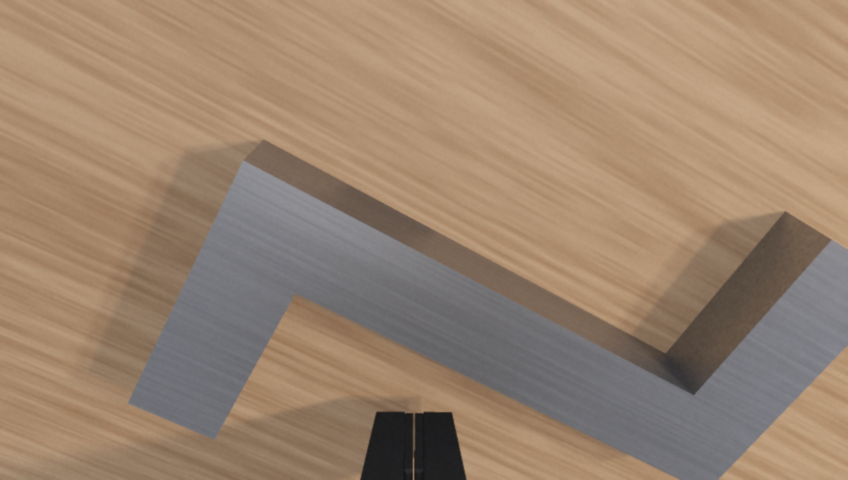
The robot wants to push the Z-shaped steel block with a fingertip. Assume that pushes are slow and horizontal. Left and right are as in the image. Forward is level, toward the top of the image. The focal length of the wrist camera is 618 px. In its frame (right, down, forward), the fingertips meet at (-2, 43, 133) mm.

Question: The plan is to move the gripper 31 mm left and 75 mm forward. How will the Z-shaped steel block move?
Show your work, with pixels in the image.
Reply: The push goes from (413, 440) to (225, 83).
In the image, it goes mostly up.
The center of mass is at (497, 326).
The push's line passes left of the center of mass.
Pushing up, left of the center of mass, turns it clockwise.
Answer: It slides, and turns clockwise by about 30° (seen from above).

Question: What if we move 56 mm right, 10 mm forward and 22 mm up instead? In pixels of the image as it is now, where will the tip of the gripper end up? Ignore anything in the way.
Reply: (726, 479)
